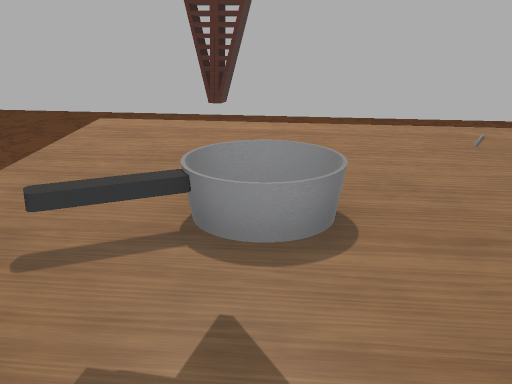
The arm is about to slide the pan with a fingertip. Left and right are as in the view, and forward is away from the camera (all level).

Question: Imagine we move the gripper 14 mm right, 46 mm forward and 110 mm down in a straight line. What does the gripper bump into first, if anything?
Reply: The pan
